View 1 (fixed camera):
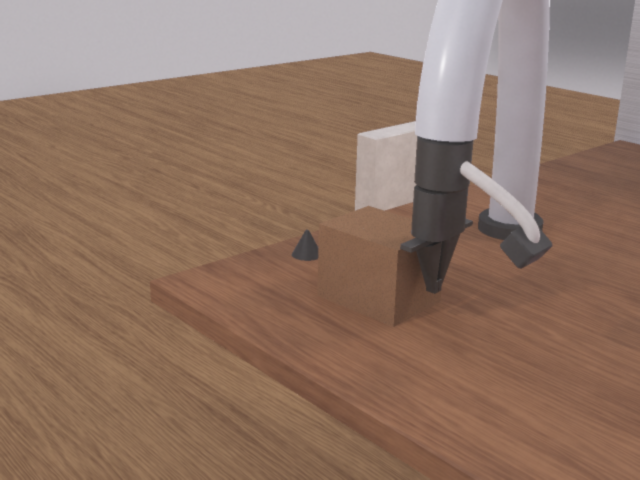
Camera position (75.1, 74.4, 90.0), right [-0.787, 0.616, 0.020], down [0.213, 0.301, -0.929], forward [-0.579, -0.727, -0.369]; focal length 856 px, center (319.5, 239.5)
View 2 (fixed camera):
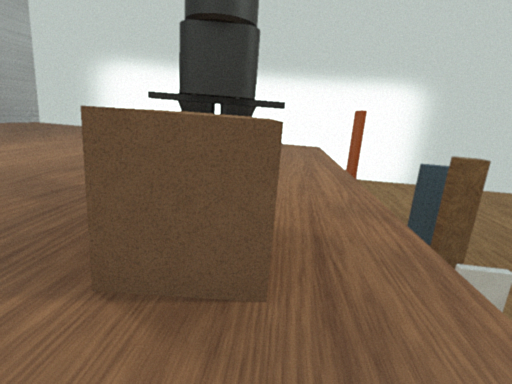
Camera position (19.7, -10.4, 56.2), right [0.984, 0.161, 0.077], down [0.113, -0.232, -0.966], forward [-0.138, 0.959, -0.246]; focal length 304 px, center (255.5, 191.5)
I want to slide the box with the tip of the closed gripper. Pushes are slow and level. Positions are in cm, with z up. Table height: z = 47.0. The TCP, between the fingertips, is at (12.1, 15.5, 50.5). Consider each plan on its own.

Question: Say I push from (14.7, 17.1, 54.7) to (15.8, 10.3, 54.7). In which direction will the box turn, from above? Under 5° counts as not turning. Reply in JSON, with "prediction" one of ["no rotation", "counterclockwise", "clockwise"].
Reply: {"prediction": "clockwise"}

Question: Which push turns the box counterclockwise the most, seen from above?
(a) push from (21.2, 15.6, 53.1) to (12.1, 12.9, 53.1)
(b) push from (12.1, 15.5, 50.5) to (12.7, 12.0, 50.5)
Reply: (a)

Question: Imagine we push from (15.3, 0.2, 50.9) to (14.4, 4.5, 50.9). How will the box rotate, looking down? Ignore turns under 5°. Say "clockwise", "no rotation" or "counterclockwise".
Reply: no rotation
